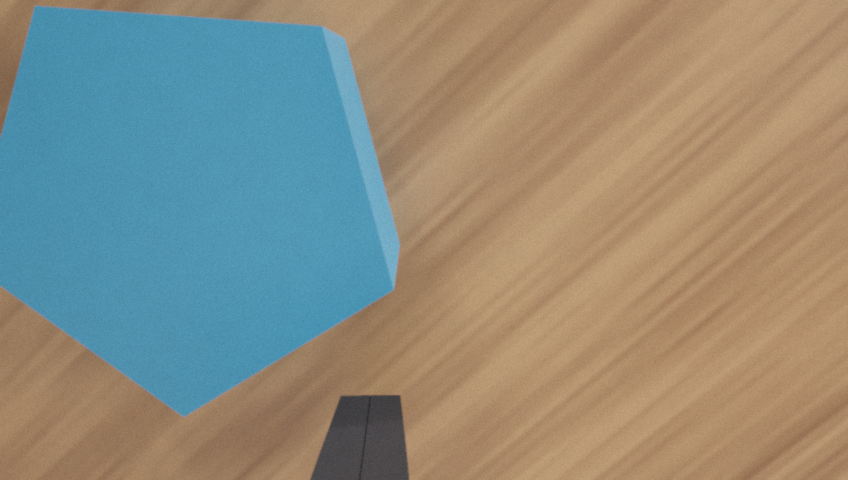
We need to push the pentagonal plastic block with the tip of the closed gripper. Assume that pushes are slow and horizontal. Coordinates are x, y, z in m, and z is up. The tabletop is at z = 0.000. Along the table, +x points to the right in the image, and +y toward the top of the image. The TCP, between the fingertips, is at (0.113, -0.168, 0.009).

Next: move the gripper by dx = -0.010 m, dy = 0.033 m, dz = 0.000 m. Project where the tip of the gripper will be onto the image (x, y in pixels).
(316, 253)

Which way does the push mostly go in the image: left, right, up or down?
up

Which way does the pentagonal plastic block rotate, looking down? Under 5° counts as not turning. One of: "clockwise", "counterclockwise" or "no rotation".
counterclockwise
